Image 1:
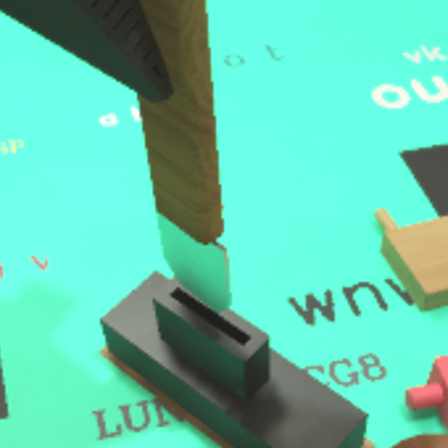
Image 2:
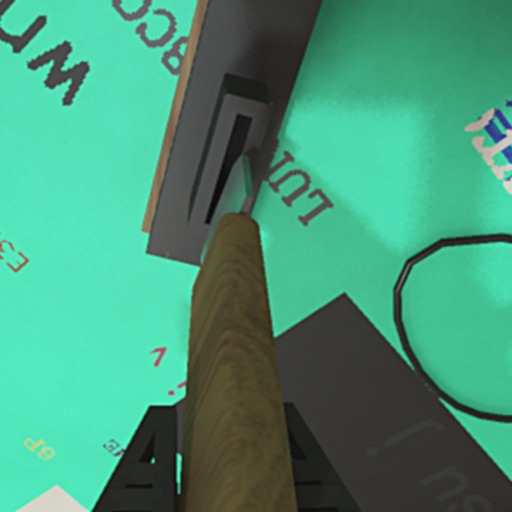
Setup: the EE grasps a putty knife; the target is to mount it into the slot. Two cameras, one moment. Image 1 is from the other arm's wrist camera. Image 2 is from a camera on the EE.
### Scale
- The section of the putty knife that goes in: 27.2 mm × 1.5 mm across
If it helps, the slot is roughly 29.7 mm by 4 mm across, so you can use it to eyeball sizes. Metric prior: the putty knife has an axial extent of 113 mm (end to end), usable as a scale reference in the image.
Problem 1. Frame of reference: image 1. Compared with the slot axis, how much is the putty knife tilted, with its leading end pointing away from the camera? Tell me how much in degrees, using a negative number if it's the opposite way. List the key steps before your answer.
If it were straight, the putty knife would be seen about 38° from end-on
It's seen about 38° from end-on
Its rear end leans 38 - 38 = 0°
So: 0

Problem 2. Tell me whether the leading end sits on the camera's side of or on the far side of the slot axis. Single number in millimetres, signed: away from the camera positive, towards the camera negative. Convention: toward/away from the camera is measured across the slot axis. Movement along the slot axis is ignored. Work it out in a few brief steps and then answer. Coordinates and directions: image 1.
Image 1: leading end at x=199, y=298, slot at x=209, y=315
Image 2: leading end at x=223, y=194, slot at x=227, y=172
Let g be the gap along the axis, d the offset away from image 1's camera, and s the offset to the right in image 1
s ≈ -2.5 mm
In image 1 it looks 5.5 mm out along the axis: 0.6 g + 0.8 d + 0.01 s = 5.5
In image 2 it looks -1.2 mm across the axis (right is positive): -0.87 d - 0.49 s = -1.2
Solving: g = 5.5 mm, d = 2.8 mm
So: 2.8

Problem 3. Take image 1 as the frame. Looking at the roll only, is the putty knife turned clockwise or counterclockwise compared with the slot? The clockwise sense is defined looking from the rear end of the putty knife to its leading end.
clockwise

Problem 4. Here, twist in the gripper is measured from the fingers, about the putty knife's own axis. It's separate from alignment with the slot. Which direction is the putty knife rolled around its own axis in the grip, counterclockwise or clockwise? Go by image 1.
clockwise
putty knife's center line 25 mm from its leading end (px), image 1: x=192, y=241
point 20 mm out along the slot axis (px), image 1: x=204, y=272
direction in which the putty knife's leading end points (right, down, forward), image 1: [0.09, 0.57, 0.82]
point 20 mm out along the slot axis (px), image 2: x=228, y=205
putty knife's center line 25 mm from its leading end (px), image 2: x=224, y=240
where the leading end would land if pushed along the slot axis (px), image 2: x=223, y=186
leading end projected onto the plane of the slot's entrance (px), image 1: x=200, y=309
